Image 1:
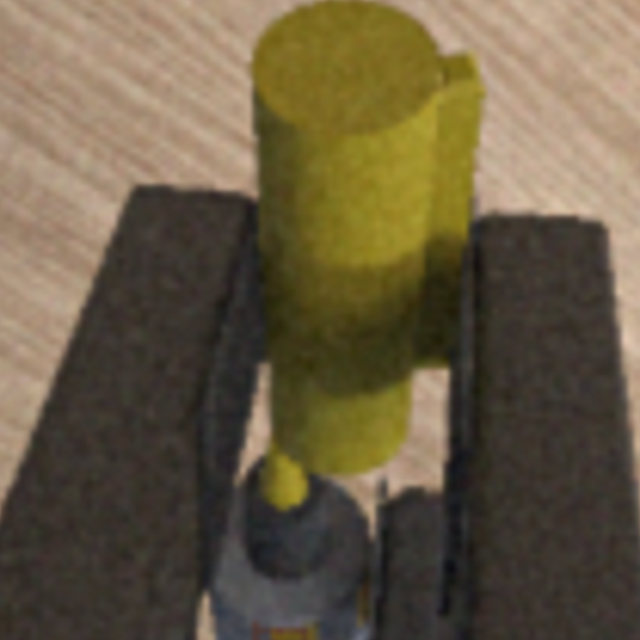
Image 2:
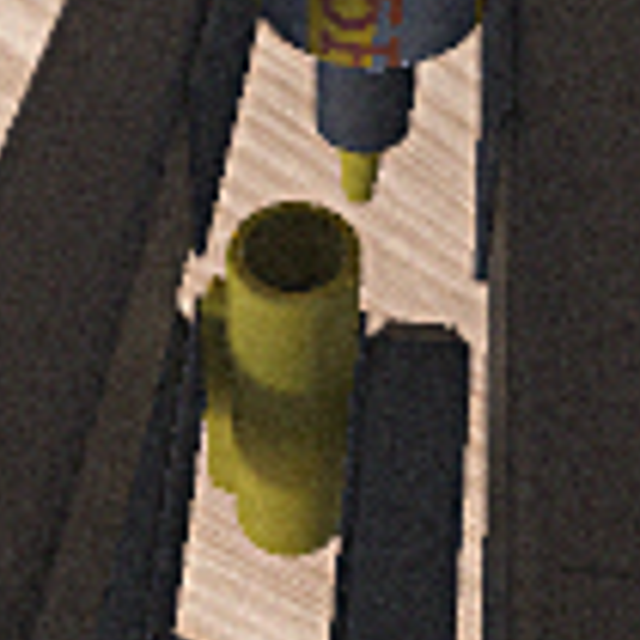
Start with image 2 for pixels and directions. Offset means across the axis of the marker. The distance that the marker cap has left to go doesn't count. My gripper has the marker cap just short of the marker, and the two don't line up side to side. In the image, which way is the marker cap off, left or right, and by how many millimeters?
Left, 4.6 mm
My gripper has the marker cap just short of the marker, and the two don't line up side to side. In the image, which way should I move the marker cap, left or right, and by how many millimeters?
Right, 4.6 mm
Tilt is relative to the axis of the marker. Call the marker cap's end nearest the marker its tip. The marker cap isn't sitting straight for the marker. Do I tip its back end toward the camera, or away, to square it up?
Toward
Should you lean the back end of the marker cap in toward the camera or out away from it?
toward
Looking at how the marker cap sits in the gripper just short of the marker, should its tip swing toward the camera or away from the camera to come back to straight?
Its tip should swing 3° away from the camera.
